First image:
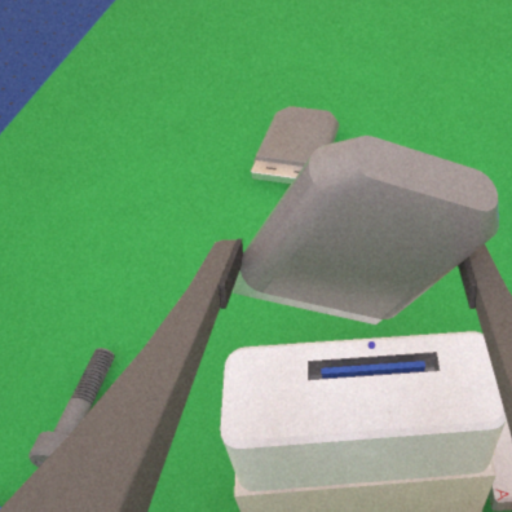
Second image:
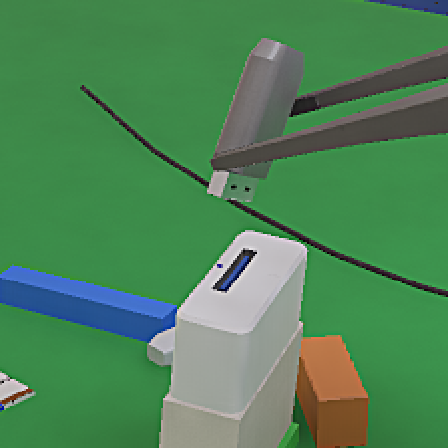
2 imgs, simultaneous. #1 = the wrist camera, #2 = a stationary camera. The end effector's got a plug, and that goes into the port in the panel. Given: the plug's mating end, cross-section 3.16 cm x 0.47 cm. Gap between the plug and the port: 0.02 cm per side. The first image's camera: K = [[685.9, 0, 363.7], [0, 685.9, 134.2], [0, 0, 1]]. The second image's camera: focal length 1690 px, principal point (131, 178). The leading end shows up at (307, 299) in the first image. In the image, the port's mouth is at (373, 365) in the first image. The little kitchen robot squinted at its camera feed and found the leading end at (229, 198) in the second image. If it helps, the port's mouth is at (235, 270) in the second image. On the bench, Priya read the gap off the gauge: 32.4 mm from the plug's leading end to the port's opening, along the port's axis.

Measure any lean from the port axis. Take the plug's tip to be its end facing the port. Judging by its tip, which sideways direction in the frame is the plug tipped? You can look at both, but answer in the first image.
Left
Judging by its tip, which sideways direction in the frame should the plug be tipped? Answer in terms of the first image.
Right
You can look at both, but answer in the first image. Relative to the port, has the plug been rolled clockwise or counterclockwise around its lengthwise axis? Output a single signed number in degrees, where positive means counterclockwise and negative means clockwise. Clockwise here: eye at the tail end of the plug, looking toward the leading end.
-4
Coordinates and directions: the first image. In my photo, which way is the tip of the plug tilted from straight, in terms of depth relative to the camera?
Away from the camera
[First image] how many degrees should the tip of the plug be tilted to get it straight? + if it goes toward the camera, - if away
+7°
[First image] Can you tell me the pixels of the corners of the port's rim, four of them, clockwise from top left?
(307, 360), (437, 351), (440, 371), (307, 380)
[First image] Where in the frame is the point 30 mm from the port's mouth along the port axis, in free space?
(375, 300)
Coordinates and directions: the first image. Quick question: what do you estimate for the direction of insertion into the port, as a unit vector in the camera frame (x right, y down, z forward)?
[0.00, 0.70, 0.71]
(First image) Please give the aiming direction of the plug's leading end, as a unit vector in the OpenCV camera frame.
[-0.43, 0.56, 0.71]
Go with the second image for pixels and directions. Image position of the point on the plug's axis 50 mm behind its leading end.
(283, 45)
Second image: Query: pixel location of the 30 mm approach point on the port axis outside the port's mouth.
(243, 187)
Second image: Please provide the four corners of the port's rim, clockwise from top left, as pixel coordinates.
(243, 248), (257, 251), (226, 293), (211, 289)
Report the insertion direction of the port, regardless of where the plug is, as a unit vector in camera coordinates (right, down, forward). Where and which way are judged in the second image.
[-0.06, 0.90, 0.43]
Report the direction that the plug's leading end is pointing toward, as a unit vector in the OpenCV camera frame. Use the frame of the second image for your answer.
[-0.33, 0.94, 0.07]
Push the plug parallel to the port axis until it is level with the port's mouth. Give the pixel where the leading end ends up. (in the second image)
(220, 288)
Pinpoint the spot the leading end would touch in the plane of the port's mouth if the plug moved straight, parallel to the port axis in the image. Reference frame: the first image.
(314, 370)
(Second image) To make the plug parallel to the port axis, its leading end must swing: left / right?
Right
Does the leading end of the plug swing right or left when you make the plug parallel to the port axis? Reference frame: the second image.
Right
